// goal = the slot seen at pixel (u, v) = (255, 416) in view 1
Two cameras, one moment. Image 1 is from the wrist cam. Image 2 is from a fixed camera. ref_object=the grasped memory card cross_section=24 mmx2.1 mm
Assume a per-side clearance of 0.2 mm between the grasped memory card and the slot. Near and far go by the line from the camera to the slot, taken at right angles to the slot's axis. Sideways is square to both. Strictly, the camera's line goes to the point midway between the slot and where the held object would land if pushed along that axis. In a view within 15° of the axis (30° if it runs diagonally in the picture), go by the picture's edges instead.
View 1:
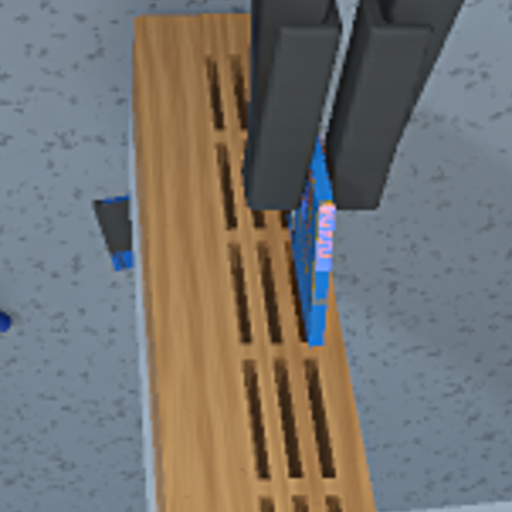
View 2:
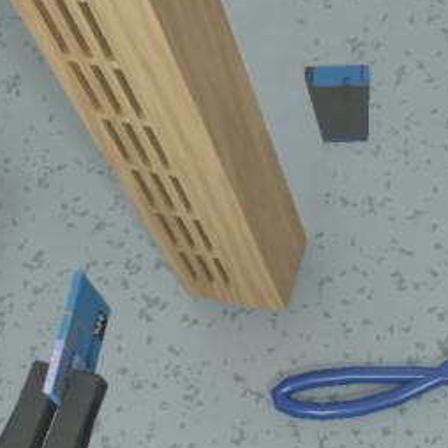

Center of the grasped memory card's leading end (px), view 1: (304, 279)
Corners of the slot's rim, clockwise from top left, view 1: (241, 358), (255, 358), (270, 479), (256, 479)
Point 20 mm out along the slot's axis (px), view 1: (266, 355)
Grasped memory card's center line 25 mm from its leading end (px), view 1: (310, 171)
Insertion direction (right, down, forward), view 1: [0.04, 0.67, 0.74]
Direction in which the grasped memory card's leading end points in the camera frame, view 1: [0.12, 0.66, 0.74]
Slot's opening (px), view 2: (158, 149)
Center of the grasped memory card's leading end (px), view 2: (93, 290)
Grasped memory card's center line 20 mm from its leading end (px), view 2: (74, 362)
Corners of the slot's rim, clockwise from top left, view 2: (141, 125), (150, 126), (173, 171), (165, 169)
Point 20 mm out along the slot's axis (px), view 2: (135, 214)
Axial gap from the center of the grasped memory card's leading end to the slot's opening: 43.8 mm
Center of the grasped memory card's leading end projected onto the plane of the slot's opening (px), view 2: (144, 143)
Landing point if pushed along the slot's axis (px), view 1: (275, 425)
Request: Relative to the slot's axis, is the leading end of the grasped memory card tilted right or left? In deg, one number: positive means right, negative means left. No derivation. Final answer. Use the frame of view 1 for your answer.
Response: 5
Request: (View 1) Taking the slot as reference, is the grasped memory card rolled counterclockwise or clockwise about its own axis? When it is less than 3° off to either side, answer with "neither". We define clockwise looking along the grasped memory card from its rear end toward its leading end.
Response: neither
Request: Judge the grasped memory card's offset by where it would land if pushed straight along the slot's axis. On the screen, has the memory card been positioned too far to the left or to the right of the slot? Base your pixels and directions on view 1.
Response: It has been positioned too far to the right.
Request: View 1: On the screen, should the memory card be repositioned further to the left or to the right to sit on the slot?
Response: It should be repositioned further to the left.
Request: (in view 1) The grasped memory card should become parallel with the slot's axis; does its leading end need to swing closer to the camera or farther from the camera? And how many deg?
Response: Closer, 1°
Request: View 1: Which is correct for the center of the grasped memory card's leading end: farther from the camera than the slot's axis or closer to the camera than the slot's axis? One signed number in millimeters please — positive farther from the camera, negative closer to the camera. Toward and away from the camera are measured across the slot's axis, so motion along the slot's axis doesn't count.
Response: -1.0
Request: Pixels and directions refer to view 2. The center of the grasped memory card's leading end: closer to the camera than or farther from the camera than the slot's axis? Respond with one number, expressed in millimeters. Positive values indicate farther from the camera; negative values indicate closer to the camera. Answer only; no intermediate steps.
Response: -0.5
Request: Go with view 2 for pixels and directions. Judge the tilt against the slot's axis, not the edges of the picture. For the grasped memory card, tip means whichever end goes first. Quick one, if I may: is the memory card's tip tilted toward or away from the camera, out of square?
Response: Away
